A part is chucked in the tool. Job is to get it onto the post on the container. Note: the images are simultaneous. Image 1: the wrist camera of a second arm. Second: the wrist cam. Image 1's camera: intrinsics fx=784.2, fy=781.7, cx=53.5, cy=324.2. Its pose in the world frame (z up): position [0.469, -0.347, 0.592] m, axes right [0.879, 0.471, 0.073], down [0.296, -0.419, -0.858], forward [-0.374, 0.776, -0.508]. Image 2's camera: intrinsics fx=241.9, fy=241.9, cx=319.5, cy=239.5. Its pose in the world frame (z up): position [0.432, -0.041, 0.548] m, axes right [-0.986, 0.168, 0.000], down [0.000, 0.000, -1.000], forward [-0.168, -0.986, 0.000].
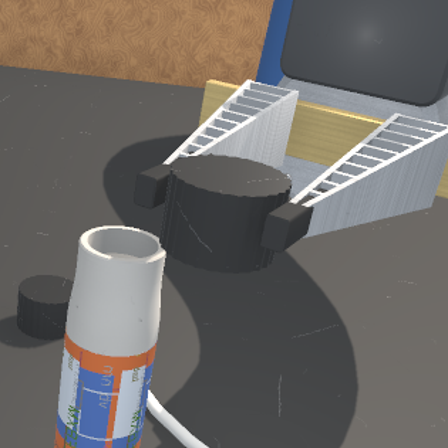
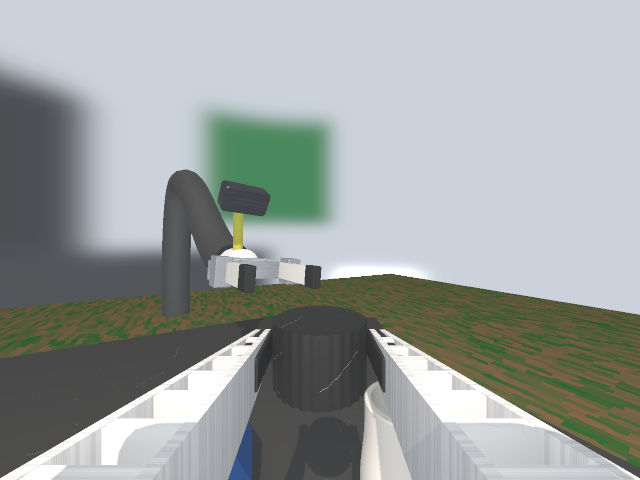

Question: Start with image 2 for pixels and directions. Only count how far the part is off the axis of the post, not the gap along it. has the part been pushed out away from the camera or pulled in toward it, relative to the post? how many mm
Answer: pulled in toward the camera, 7 mm
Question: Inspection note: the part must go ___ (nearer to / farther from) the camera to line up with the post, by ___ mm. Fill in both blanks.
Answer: Farther from, 7 mm
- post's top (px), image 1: (122, 242)
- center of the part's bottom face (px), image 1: (216, 247)
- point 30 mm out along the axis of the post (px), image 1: (134, 153)
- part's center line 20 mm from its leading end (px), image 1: (228, 184)
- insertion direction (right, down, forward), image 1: [-0.07, 0.86, 0.51]
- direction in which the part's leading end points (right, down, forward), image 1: [-0.07, 0.86, 0.51]
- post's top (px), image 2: (402, 399)
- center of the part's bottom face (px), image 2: (319, 379)
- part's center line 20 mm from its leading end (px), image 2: (319, 326)
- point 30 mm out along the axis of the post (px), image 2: (402, 320)
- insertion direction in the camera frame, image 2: [0.00, 1.00, 0.00]
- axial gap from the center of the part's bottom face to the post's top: 9 mm
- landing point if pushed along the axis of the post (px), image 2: (319, 402)
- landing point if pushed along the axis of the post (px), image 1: (211, 272)
